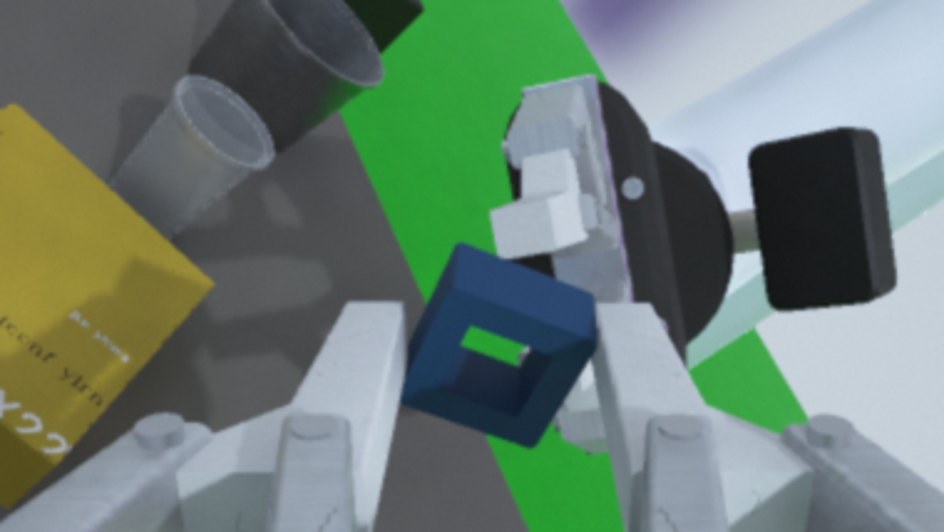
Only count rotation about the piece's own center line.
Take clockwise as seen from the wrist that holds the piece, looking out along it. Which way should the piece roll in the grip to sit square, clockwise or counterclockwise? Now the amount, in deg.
23° counterclockwise
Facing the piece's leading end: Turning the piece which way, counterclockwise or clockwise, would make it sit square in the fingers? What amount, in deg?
23° clockwise
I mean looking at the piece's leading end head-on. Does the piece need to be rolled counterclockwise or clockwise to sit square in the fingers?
clockwise
